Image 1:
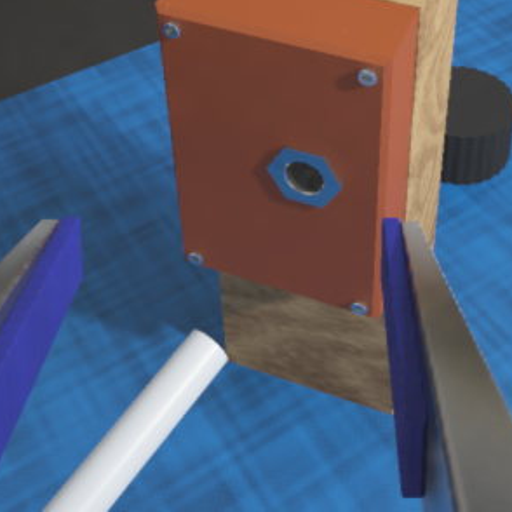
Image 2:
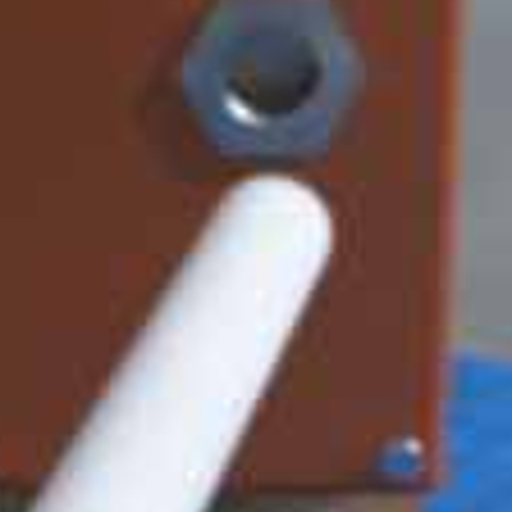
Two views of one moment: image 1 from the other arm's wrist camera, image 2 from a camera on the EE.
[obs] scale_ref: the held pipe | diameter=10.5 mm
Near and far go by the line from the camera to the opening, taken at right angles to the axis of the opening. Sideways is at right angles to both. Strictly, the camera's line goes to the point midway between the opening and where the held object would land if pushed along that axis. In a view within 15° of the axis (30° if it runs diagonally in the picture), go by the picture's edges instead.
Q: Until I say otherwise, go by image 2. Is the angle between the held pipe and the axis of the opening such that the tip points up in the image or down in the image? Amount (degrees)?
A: 11° up
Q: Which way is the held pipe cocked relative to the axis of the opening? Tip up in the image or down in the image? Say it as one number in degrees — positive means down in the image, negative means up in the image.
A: -11
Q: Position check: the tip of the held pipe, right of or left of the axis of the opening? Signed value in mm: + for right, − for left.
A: -2.4
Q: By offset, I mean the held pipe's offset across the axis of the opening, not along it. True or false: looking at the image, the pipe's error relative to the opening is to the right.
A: False
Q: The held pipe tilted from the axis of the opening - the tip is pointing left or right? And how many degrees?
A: 16° right
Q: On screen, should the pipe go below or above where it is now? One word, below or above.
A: above
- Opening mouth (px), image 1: (303, 178)
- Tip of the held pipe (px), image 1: (210, 345)
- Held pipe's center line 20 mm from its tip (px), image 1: (150, 417)
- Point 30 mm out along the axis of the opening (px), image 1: (258, 261)
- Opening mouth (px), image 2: (271, 73)
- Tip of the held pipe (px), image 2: (273, 230)
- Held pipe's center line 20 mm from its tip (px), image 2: (215, 335)
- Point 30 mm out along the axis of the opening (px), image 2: (286, 127)
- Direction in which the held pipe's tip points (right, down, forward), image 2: [0.26, -0.42, 0.87]
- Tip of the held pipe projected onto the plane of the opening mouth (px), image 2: (250, 112)
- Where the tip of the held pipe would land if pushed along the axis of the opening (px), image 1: (296, 188)
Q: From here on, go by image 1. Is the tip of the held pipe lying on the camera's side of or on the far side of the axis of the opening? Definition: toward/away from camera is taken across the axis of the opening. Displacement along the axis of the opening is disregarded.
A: Far side
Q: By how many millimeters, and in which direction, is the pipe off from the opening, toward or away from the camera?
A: 5.1 mm away from the camera
